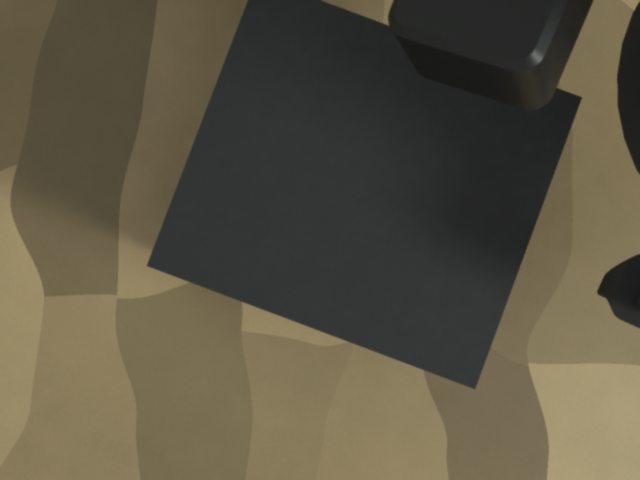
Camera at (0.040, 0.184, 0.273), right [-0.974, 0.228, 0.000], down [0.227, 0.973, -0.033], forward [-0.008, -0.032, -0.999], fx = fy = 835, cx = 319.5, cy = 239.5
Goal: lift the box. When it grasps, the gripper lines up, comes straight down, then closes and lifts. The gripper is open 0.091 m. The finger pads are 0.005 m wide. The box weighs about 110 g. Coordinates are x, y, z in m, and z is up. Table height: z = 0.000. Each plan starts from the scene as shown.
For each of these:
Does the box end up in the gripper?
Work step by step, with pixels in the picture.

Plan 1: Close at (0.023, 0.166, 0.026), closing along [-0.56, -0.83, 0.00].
Open fingertips: (305, 337) and (415, 51)
Their height above the table: 0.026 m
Way in: clear.
The fingers overlap it by 0.033 m from their tips.
Width at the pads: 0.079 m
Once gripped, the pads press on it head-on.
Weight: about 110 g
Center of mass: (359, 191), 0.001 m horizontally from the middle of where it's gripped
The pads can hold that.
Answer: Yes.

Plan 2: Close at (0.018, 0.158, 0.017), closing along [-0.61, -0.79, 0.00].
Open fingertips: (306, 301) and (428, 32)
Their height above the table: 0.017 m
Way in: a finger hits the box at (290, 320).
Answer: No.

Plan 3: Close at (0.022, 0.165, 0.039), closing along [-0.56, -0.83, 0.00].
Open fingertips: (305, 338) and (420, 36)
Their height above the table: 0.039 m
Way in: clear.
The fingers overlap it by 0.020 m from their tips.
Width at the pads: 0.079 m
Once gripped, the pads press on it head-on.
Weight: about 110 g
Center of mass: (359, 191), 0.001 m horizontally from the middle of where it's gripped
The pads can hold that.
Answer: Yes.

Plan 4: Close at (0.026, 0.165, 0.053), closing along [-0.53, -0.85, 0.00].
Open fingertips: (296, 345) and (407, 20)
Their height above the table: 0.053 m
Way in: clear.
The fingers overlap it by 0.006 m from their tips.
Width at the pads: 0.079 m
Once gripped, the pads press on it head-on.
Weight: about 110 g
Center of mass: (359, 191), 0.004 m horizontally from the middle of where it's gripped
The pads can hold that.
Answer: Yes.

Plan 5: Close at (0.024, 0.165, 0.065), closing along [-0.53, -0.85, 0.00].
Open fingertips: (303, 349) and (421, 5)
Their height above the table: 0.065 m
Way in: clear.
Between the pads: nothing. They close 0.006 m short of it.
Answer: No.
